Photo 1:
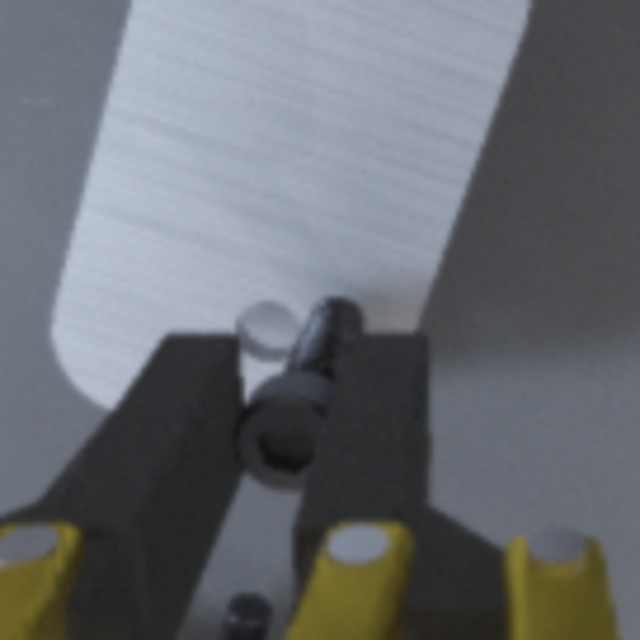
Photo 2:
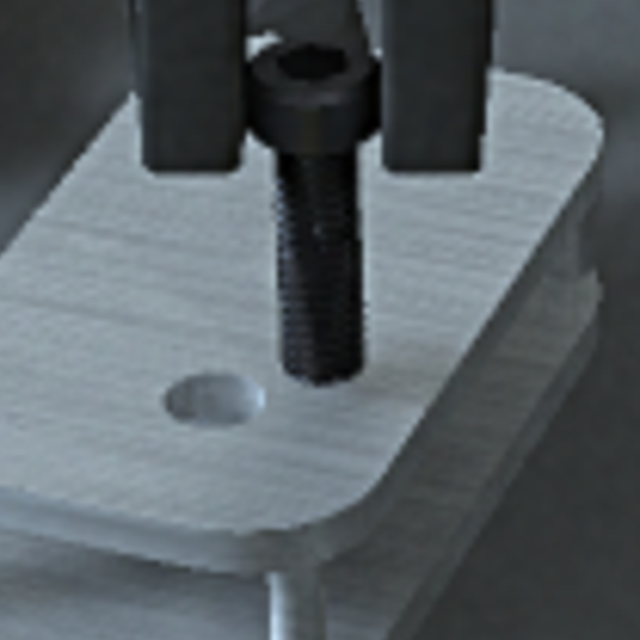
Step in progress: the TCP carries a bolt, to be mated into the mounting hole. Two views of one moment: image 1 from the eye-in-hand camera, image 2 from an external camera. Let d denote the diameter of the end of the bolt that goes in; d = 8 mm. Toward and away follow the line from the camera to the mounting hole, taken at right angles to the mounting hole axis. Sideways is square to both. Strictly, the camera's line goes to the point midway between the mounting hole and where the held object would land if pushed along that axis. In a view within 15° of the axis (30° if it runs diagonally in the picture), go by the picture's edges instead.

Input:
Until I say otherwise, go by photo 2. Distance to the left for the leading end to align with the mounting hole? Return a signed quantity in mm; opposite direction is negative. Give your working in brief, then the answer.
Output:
Leading end at (323, 365), mounting hole at (214, 400)
Gap along the axis ≈ 2.0 mm
Pushed straight in, it lands at (324, 383)
Its miss has a component of 110.6 px to the right
Scale that way ≈ 10.85 px/mm
Offset = 110.6 / 10.85 = 10.2 mm
So: +10.2
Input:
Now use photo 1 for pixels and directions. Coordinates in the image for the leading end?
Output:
(337, 321)
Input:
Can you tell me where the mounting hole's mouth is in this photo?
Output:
(268, 332)
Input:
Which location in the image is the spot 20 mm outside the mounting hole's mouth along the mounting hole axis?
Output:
(232, 405)
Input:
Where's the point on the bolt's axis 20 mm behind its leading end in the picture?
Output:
(308, 394)
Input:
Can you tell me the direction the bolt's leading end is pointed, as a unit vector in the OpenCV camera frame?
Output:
[0.02, -0.29, 0.96]
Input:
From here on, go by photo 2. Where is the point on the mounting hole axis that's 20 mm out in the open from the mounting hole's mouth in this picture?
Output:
(207, 213)
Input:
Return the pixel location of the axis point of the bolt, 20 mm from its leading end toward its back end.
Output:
(317, 177)
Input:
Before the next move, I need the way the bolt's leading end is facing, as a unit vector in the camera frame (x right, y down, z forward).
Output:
[0.06, 0.78, 0.63]
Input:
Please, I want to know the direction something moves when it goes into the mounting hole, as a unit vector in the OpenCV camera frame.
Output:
[0.04, 0.78, 0.62]
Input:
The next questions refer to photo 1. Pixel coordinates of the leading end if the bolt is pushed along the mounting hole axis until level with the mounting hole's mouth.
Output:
(340, 314)
